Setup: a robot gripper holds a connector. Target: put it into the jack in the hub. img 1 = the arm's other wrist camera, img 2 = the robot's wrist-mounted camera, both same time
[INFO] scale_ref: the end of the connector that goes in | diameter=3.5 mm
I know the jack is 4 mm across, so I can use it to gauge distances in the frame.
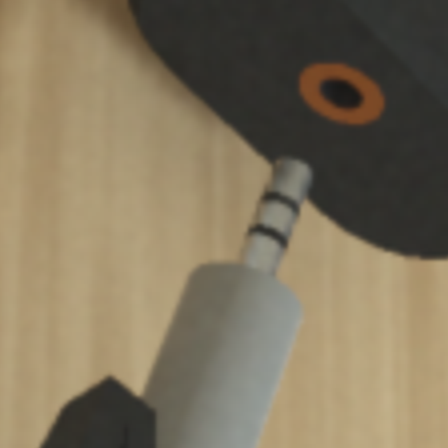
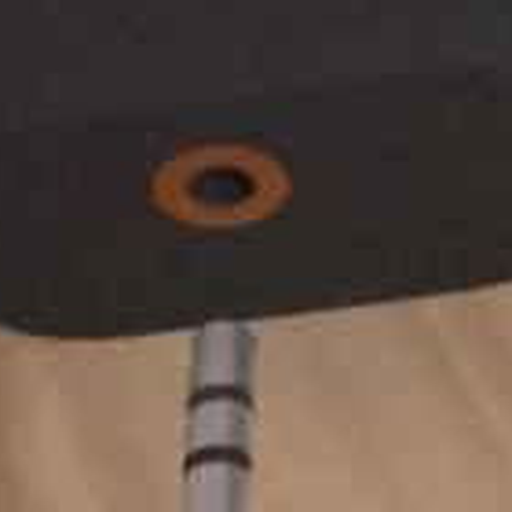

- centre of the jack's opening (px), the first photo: (341, 93)
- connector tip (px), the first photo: (294, 167)
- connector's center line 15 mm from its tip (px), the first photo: (240, 309)
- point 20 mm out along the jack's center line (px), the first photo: (263, 277)
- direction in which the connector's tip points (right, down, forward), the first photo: [0.27, -0.83, 0.49]
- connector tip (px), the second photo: (223, 332)
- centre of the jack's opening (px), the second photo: (221, 186)
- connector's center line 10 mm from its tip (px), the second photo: (215, 505)
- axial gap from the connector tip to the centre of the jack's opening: 7.6 mm
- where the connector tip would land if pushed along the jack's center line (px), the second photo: (230, 209)
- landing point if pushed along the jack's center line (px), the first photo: (322, 100)

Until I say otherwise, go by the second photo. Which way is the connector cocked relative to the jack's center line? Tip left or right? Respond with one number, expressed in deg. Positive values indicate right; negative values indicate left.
0

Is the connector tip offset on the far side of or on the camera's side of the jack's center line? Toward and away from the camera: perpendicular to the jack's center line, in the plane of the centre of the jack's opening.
far side

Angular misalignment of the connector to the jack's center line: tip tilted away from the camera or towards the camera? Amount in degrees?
2° away

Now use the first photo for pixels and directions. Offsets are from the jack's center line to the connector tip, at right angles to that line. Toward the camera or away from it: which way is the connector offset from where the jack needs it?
Away

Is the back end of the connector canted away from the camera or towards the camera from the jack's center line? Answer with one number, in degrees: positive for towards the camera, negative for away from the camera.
1
